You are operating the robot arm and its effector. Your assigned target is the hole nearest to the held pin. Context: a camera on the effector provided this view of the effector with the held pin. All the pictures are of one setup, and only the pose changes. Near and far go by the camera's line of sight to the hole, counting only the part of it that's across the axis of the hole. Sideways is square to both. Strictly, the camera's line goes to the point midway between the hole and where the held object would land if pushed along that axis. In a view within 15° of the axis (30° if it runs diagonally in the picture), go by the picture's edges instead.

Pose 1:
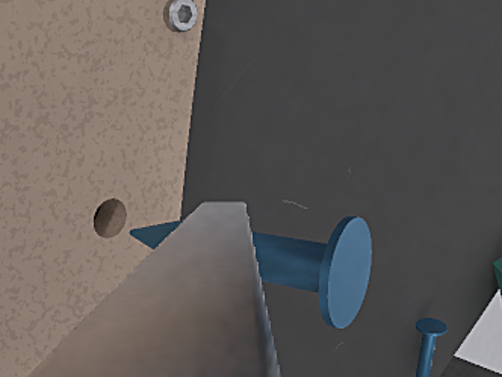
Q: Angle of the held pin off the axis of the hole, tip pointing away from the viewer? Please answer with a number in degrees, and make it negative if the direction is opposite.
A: -7

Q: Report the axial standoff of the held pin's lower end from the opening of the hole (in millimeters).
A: 12.9 mm

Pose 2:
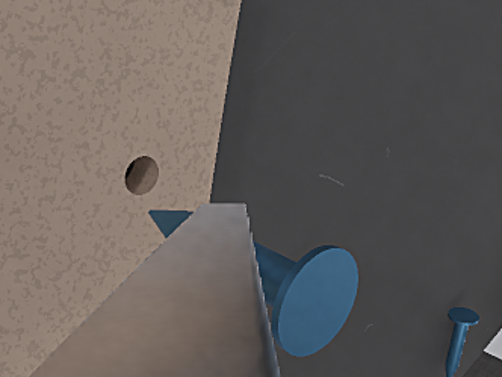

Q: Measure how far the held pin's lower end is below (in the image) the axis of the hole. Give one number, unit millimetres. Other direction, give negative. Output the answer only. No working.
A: +4.1

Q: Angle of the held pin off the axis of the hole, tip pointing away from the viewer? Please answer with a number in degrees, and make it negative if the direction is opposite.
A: 0

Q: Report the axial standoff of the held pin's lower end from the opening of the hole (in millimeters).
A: 12.1 mm

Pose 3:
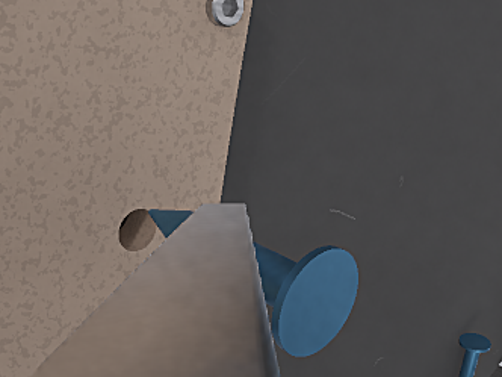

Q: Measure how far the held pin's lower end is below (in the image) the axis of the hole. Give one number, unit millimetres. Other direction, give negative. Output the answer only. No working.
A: -3.1

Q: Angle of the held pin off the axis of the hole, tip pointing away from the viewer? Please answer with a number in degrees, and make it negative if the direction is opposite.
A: 0

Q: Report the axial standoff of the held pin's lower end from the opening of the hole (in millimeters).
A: 2.1 mm

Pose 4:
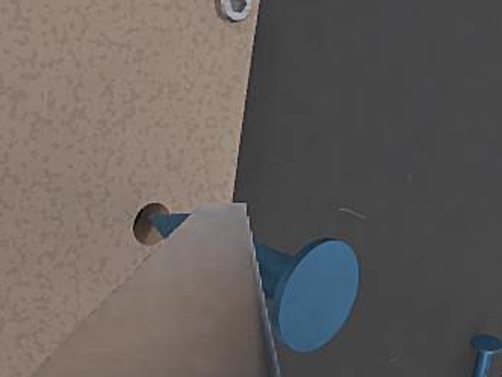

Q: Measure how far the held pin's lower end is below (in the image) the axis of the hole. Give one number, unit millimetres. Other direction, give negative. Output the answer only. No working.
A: -0.8

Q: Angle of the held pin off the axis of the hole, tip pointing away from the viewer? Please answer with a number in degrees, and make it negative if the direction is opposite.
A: 0

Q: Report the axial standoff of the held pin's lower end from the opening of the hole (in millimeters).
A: 1.6 mm
